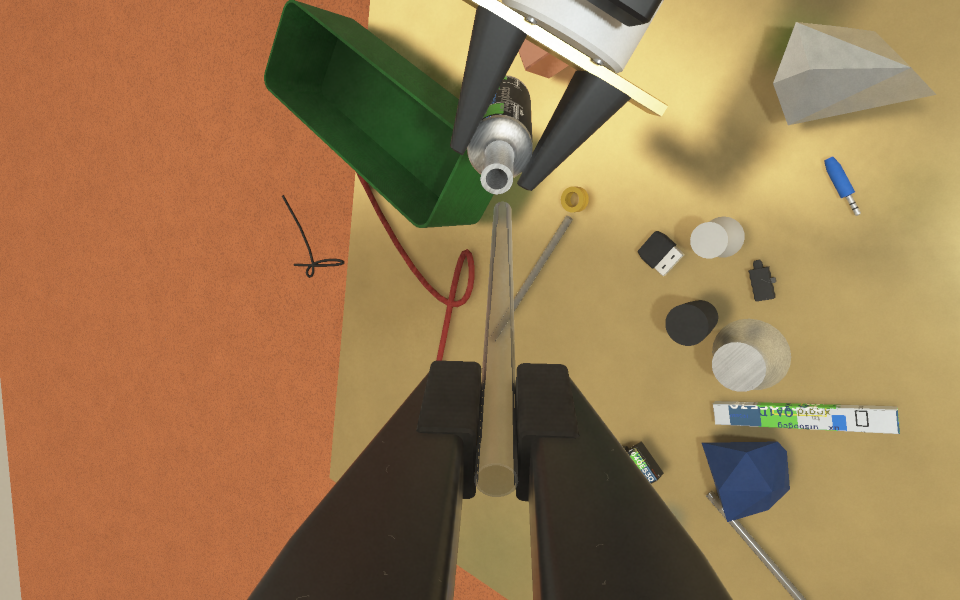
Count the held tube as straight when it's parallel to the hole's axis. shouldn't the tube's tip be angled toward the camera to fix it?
yes

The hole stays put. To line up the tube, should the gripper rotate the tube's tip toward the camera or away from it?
Rotate the tip 8° toward the camera.

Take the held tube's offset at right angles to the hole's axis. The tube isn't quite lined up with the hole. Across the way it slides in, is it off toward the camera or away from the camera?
toward

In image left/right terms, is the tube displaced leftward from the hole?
No

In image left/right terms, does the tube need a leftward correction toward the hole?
Yes

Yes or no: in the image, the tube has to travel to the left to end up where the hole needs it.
Yes
